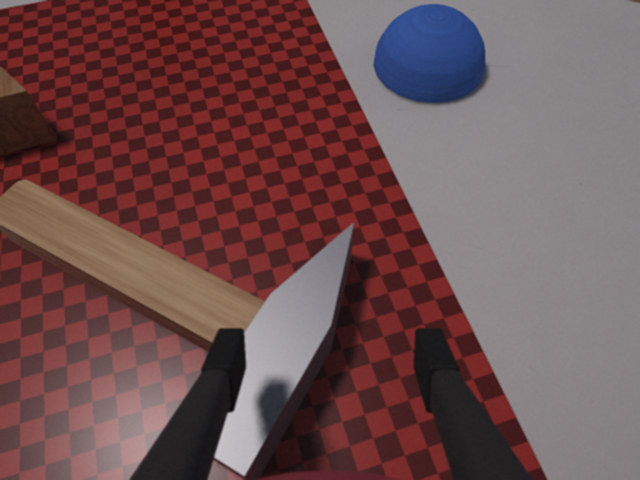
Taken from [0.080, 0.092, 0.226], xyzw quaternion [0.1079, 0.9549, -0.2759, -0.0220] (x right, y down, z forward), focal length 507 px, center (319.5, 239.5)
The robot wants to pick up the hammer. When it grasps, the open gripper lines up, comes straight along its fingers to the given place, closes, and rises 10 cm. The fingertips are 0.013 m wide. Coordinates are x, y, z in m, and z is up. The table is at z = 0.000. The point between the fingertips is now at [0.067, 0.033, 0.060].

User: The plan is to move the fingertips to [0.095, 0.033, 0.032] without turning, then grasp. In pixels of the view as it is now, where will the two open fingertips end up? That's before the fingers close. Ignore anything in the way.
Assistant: [182, 389] and [331, 390]

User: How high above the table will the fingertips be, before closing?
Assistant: 0.032 m

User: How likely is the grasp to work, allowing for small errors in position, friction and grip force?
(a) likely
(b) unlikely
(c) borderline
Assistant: b

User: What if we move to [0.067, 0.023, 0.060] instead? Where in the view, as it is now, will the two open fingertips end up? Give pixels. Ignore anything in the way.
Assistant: [239, 320] and [402, 320]

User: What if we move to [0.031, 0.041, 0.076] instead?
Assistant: [354, 330] and [538, 330]

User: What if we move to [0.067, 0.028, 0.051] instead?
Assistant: [247, 344] and [405, 344]

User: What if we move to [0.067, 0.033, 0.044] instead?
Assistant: [252, 364] and [407, 364]

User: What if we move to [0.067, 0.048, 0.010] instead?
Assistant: [268, 424] and [407, 424]

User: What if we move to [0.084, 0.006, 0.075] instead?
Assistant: [177, 269] and [344, 268]
